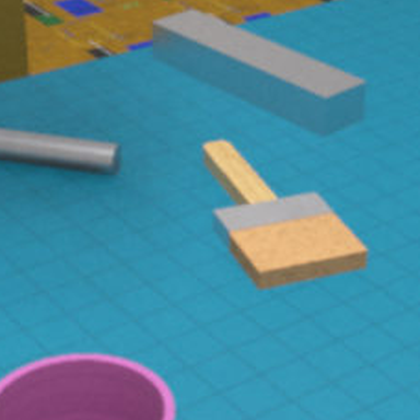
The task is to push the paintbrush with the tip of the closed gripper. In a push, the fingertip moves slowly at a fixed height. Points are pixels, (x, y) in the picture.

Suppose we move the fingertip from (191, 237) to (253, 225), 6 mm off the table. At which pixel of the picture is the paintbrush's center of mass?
(272, 219)

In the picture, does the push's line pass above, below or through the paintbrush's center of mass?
Through it

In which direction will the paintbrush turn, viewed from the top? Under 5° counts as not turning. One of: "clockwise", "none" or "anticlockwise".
none
